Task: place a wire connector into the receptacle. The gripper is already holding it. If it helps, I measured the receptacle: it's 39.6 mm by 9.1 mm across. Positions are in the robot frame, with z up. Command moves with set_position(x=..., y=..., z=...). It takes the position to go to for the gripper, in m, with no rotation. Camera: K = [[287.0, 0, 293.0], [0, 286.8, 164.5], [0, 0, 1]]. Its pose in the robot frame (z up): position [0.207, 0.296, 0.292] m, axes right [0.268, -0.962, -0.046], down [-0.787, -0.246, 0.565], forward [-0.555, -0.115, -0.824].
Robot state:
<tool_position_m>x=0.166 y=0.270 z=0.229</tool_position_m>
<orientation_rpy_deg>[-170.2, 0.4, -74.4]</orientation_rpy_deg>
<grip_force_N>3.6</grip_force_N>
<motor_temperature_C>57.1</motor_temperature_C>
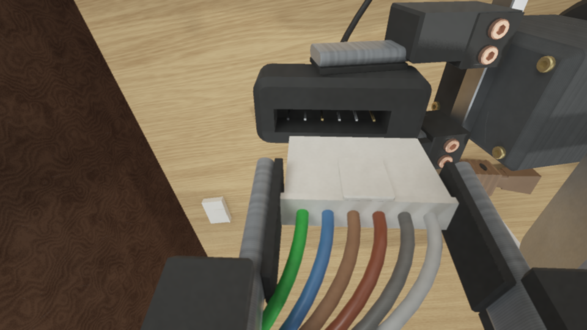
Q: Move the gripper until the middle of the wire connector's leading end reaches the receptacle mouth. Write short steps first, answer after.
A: Now at x=0.166 y=0.270 z=0.229
Move by x=0.002 y=0.006 z=-0.012
x: 0.166 + 0.002 = 0.168
y: 0.270 + 0.006 = 0.276
z: 0.229 - 0.012 = 0.217
=> set_position(x=0.168, y=0.276, z=0.217)
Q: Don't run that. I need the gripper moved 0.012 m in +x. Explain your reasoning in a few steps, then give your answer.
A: Now at x=0.166 y=0.270 z=0.229
Move by x=0.012 y=0.000 z=0.000
x: 0.166 + 0.012 = 0.178
y: 0.270 + 0.000 = 0.270
z: 0.229 + 0.000 = 0.229
=> set_position(x=0.178, y=0.270, z=0.229)
